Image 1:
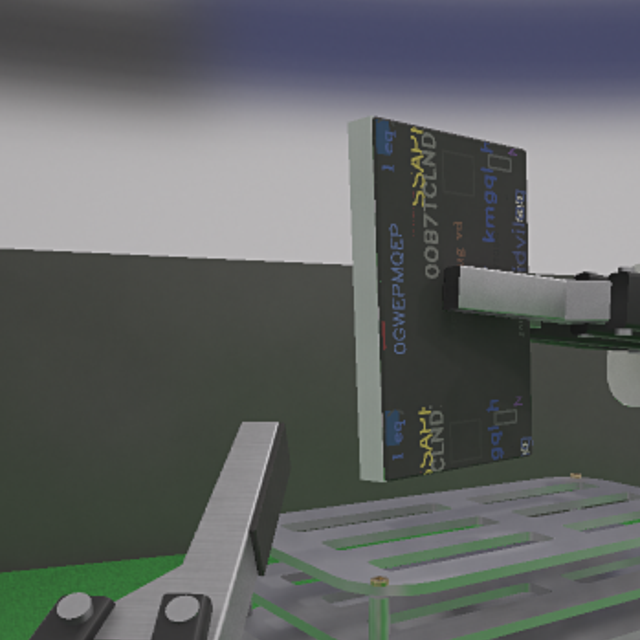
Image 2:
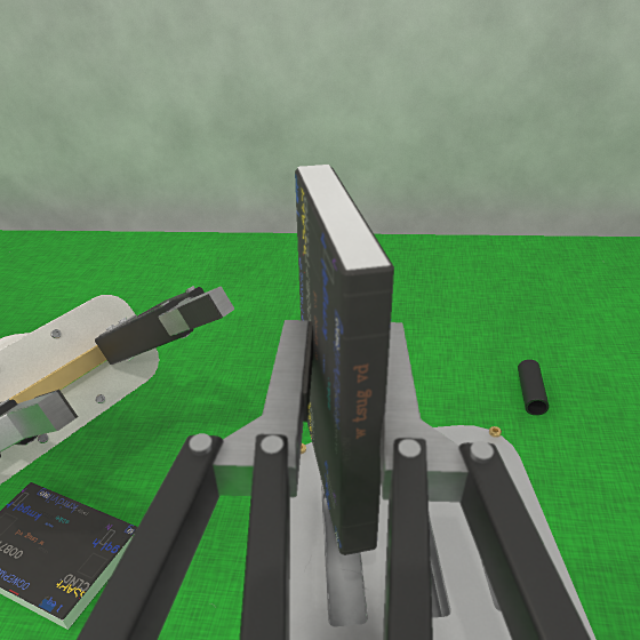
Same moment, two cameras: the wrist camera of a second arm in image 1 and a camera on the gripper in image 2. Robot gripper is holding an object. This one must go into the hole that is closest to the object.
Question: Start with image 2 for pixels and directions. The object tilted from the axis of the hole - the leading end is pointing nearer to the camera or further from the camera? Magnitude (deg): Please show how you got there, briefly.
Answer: Leading end at (336, 471)
50 mm back along its center line: (336, 341)
If it were straight, that would be at (325, 344)
The difference has a component of 2.2 px further from the camera
At about 2.31 px/mm, that's 2.2 / 2.31 = 1.0 mm
Its rear end leans asin(1.0 / 50) = 1° that way, so its leading end points nearer to the camera
So: 1° nearer
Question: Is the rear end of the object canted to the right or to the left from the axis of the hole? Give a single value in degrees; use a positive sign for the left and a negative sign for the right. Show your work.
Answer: Leading end at (336, 471)
50 mm back along its center line: (336, 341)
If it were straight, that would be at (325, 344)
The difference has a component of 10.9 px to the right
At about 3.78 px/mm, that's 10.9 / 3.78 = 2.9 mm
Its rear end leans asin(2.9 / 50) = 3° that way, so its leading end points to the left
So: -3
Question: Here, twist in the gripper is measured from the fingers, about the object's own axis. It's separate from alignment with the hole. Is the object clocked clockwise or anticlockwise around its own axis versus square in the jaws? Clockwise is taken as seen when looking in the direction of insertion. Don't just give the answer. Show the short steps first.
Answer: Across its leading end, its midline runs from (321, 473) to (350, 468)
Square in the fingers, that would run from (321, 471) to (350, 471)
So it's rolled about 14° anticlockwise
So: Anticlockwise
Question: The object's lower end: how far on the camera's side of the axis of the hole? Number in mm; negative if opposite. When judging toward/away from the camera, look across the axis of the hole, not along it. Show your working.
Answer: Image 2: leading end at (336, 471), hole at (341, 533)
Image 1: leading end at (452, 466), hole at (466, 549)
Let g be the gap along the axis, d the offset away from image 2's camera, and s the offset to the right in image 2
s ≈ 0.1 mm
In image 2 it looks 18.2 mm out along the axis: 0.57 g + 0.82 d = 18.2
In image 1 it looks 22.2 mm out along the axis: 0.97 g - 0.17 d + 0.2 s = 22.2
Solving: g = 23.9 mm, d = 5.6 mm
So: -5.6
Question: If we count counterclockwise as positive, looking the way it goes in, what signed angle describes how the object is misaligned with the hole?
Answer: 9°
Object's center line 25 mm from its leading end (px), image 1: (450, 374)
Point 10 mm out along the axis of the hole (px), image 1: (467, 514)
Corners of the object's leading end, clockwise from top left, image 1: (360, 479), (507, 453), (532, 455), (385, 482)
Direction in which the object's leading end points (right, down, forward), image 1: [0.03, 1.00, 0.08]
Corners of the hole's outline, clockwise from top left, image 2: (319, 463), (350, 461), (368, 623), (328, 627)
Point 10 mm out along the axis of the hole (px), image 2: (339, 514)
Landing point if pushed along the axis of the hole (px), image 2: (340, 519)
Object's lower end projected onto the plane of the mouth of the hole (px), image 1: (450, 552)
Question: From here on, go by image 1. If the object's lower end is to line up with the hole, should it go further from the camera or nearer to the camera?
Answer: Further
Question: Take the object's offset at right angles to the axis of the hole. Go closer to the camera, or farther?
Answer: Farther.
